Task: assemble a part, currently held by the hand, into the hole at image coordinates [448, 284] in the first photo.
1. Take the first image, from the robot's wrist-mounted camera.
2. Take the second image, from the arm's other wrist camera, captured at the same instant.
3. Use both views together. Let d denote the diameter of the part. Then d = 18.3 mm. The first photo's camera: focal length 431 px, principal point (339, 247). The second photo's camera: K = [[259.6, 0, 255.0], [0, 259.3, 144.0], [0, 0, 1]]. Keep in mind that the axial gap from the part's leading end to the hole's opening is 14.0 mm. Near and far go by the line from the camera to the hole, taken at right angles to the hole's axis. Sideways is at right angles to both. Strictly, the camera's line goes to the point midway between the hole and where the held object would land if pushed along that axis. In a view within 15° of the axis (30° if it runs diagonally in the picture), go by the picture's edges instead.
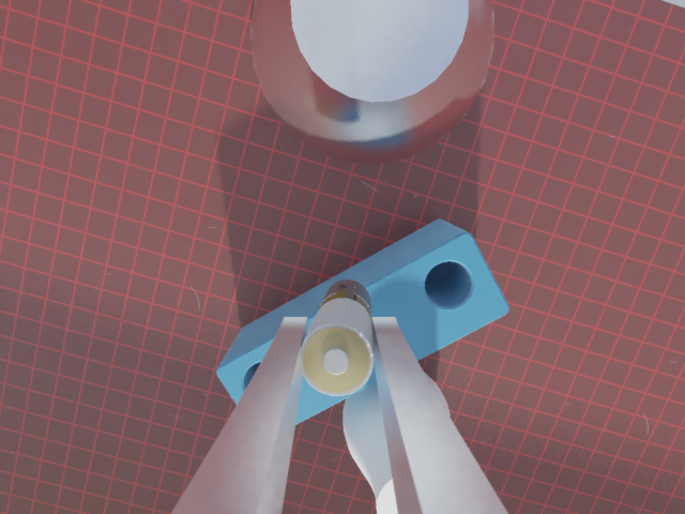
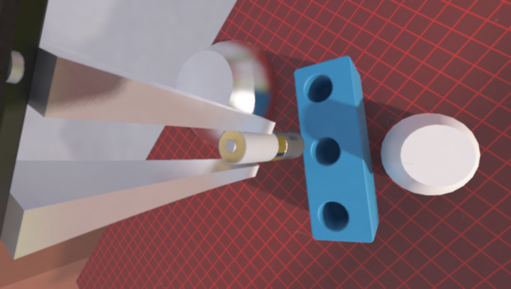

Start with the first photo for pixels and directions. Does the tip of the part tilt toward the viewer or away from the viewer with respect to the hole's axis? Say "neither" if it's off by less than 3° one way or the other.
Away
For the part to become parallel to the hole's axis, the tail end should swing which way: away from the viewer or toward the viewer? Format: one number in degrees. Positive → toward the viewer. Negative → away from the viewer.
-6.2
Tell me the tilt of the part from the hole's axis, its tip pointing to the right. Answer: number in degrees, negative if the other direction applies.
0.8
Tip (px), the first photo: (347, 302)
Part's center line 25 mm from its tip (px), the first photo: (344, 318)
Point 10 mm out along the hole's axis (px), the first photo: (455, 291)
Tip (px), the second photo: (292, 145)
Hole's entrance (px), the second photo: (318, 88)
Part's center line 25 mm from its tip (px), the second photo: (274, 145)
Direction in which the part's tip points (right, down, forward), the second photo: [0.58, -0.01, 0.82]
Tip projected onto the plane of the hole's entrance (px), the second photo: (299, 145)
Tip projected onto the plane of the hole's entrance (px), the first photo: (346, 292)
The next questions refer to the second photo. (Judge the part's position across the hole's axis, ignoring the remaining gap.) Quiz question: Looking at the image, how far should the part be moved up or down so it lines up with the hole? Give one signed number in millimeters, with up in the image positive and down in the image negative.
+43.1 mm
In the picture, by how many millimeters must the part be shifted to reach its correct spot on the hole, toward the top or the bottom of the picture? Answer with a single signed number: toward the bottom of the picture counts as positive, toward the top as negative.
-43.1 mm
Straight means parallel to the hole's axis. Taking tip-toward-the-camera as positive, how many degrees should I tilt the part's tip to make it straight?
-5.2 degrees
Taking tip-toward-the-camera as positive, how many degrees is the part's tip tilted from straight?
5.2 degrees
